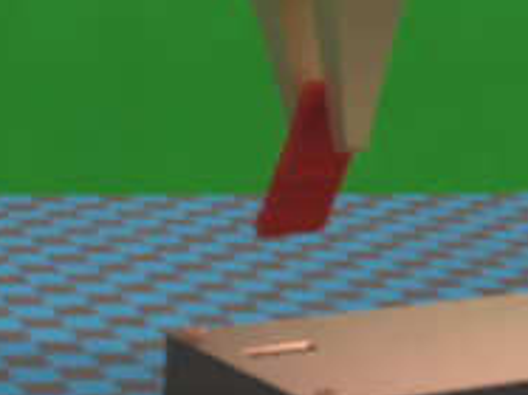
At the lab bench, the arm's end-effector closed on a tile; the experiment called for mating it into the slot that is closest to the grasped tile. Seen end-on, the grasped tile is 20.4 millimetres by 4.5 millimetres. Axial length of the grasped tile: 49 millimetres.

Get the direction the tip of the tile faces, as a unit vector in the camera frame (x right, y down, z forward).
[-0.25, 0.80, 0.54]
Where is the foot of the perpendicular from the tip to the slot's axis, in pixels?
(288, 231)
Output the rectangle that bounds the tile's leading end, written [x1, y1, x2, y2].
[252, 222, 322, 239]
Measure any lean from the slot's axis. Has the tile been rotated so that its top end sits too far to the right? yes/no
yes
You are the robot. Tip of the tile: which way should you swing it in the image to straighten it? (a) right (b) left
a
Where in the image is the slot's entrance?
(280, 349)
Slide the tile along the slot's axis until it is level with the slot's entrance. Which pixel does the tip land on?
(280, 349)
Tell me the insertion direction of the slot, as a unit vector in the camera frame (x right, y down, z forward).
[-0.05, 0.98, 0.19]
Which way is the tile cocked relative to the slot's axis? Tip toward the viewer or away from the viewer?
Away
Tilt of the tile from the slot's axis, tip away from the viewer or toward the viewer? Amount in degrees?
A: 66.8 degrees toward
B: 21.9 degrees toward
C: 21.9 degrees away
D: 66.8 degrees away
C
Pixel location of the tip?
(287, 231)
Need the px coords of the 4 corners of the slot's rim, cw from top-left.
(244, 351), (306, 343), (316, 348), (253, 356)
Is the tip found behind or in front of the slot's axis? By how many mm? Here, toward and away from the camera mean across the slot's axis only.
Can't tell exactly from this view: somewhere between 3.0 mm in front and 9.0 mm behind. I'd look again from closer, or from another side.
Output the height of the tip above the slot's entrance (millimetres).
33.3 mm
